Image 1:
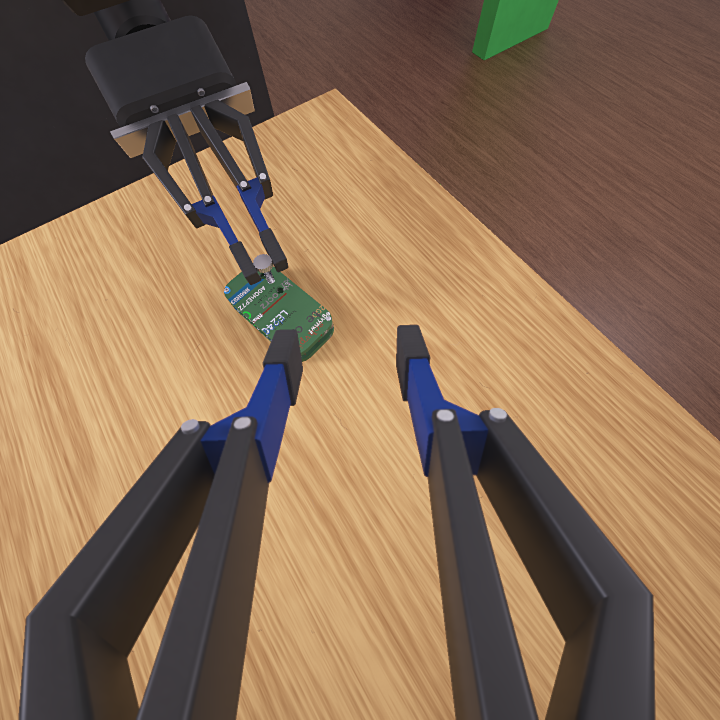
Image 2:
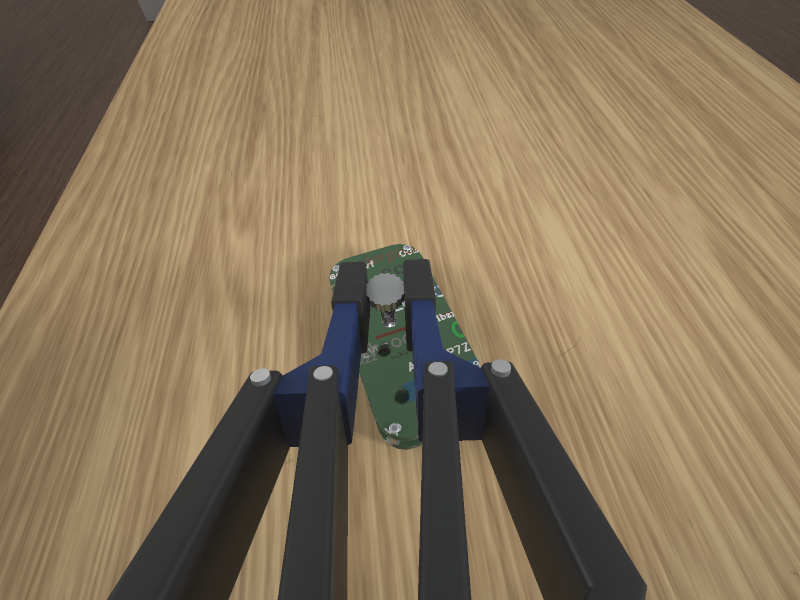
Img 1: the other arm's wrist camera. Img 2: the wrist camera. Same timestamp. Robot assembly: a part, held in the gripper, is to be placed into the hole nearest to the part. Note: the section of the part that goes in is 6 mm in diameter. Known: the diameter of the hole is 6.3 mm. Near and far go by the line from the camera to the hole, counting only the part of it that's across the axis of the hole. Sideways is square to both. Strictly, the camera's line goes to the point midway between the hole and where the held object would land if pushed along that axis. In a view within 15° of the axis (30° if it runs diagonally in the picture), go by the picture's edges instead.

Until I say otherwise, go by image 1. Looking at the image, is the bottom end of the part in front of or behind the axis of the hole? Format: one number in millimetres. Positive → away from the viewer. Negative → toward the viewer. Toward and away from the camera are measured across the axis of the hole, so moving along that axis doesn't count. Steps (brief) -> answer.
Image 1: leading end at x=271, y=280, hole at x=279, y=289
Image 2: leading end at x=389, y=321, hole at x=383, y=349
Let g be the gap along the axis, d the offset away from image 1's camera, and s the offset to the right in image 1
s ≈ -3.3 mm
In image 1 it looks 9.2 mm out along the axis: 0.59 g + 0.81 d + 0.01 s = 9.2
In image 2 it looks 10.8 mm out along the axis: 0.46 g - 0.88 d + 0.13 s = 10.8
Solving: g = 19.3 mm, d = -2.7 mm
Answer: -2.7
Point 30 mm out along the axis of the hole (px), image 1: x=269, y=268
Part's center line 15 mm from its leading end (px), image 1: x=265, y=268
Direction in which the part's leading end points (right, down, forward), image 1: [0.02, 0.39, 0.92]
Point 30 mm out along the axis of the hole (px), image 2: x=379, y=313
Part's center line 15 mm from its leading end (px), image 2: x=386, y=301
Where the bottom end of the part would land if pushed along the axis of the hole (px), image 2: x=391, y=343
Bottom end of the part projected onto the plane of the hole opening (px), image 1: x=277, y=293
